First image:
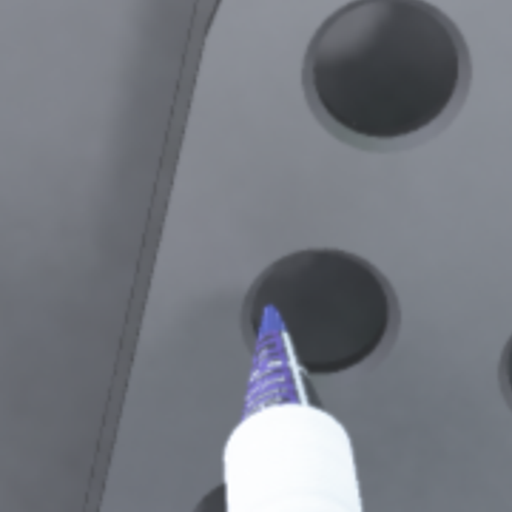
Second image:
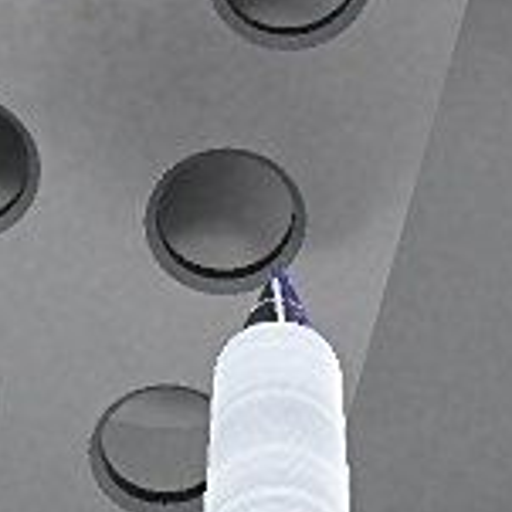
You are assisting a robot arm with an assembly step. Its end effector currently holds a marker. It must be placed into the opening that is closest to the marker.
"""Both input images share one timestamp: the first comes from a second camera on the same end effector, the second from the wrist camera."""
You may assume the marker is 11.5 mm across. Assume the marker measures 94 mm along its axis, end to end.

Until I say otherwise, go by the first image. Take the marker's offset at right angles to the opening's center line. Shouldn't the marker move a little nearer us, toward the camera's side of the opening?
No

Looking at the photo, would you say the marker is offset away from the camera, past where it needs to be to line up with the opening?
No

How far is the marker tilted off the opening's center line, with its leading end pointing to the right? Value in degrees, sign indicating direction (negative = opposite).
-3

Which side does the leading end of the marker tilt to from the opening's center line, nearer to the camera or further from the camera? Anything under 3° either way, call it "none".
nearer

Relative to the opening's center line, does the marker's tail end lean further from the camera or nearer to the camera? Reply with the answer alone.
further
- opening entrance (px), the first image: (320, 320)
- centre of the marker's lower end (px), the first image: (270, 310)
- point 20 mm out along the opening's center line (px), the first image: (328, 419)
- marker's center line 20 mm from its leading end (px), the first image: (284, 422)
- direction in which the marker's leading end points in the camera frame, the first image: [-0.10, -0.49, 0.87]
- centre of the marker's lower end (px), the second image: (277, 269)
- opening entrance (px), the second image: (225, 222)
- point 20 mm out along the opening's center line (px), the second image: (230, 312)
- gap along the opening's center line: 4.2 mm
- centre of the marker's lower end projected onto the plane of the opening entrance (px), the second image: (276, 251)
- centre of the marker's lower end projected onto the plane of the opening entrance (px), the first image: (270, 291)
